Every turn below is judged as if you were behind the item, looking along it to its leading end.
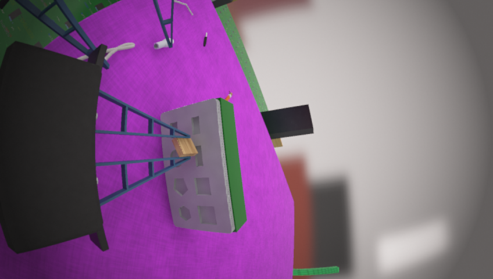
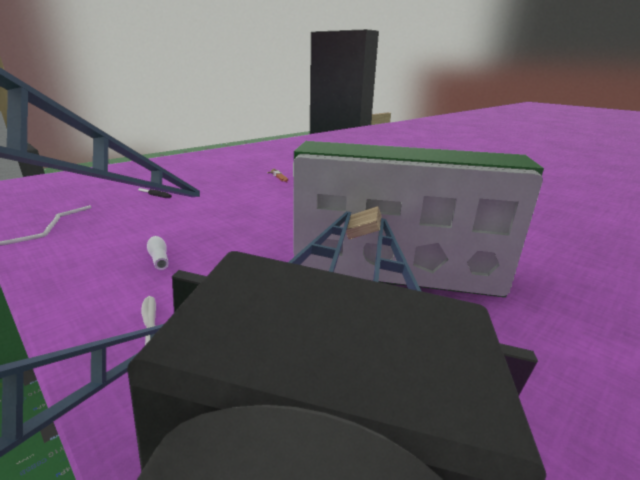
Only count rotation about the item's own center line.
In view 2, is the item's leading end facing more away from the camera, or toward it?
Away
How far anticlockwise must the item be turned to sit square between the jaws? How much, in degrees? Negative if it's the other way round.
-31
